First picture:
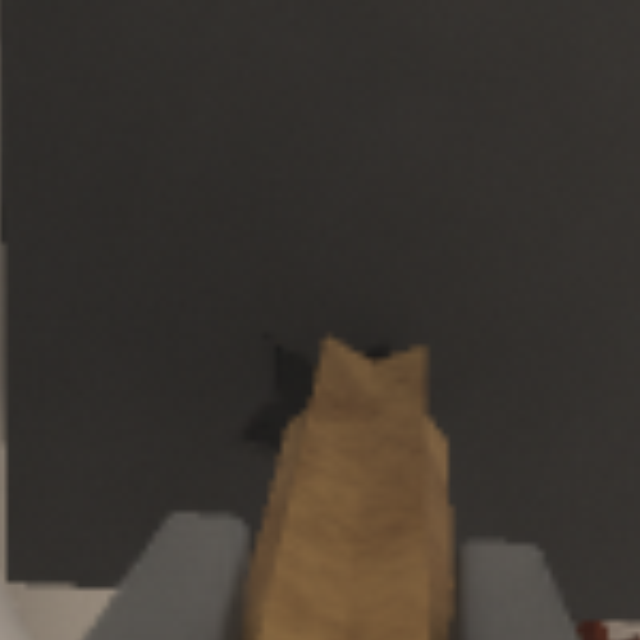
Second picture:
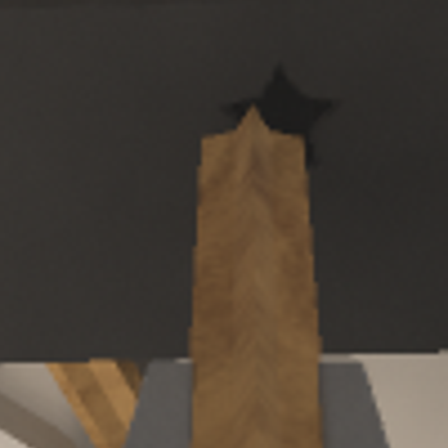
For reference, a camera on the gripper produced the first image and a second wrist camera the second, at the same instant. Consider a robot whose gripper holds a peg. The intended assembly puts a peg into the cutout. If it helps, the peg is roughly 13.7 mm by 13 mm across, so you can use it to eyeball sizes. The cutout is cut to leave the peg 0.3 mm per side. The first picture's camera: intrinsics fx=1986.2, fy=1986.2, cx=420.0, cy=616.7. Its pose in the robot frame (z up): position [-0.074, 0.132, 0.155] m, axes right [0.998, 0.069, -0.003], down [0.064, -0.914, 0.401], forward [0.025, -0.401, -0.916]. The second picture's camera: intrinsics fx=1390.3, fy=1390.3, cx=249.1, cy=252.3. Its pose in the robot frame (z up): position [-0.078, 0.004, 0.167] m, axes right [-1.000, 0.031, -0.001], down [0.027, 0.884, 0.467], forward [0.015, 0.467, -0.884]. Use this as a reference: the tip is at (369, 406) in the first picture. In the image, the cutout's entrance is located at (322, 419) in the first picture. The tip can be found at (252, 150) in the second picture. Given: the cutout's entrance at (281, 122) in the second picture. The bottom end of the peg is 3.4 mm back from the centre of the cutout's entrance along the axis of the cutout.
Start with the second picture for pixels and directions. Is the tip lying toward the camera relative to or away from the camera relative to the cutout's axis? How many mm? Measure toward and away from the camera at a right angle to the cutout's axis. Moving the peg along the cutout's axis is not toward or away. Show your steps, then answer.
The second picture: tip at (252, 150), cutout at (281, 122)
The first picture: tip at (369, 406), cutout at (322, 419)
Let g be the gap along the axis, d the offset away from the second picture's camera, and s the offset to the right in the second picture
s ≈ -4.0 mm
In the second picture it looks 3.6 mm out along the axis: 0.38 g + 0.92 d + 0.03 s = 3.6
In the first picture it looks -1.8 mm out along the axis: 0.31 g - 0.95 d + 0.09 s = -1.8
Solving: g = 3.4 mm, d = 2.6 mm
Answer: Away, 2.6 mm
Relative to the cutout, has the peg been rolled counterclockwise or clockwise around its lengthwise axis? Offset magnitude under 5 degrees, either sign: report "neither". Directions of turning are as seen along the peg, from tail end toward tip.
neither
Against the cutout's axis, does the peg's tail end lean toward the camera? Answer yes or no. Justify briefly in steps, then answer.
If it were straight, the peg would be seen about 24° from end-on
It's seen about 27° from end-on
Its tail end leans 27 - 24 = 3° away from the camera, so its tip points toward the camera
Answer: No
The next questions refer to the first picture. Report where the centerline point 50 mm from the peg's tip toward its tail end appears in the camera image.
(349, 603)
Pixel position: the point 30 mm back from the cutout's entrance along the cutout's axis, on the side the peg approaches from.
(303, 546)
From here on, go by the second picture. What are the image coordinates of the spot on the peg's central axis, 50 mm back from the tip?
(255, 366)
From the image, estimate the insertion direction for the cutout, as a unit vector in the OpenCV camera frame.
[0.00, -0.47, 0.88]
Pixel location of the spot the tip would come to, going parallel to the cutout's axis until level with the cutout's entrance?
(252, 140)
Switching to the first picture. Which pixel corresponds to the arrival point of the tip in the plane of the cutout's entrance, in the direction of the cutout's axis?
(370, 394)
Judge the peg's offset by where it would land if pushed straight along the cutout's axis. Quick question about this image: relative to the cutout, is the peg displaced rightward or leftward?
It's displaced rightward.
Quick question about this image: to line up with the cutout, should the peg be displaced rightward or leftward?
It should be displaced leftward.
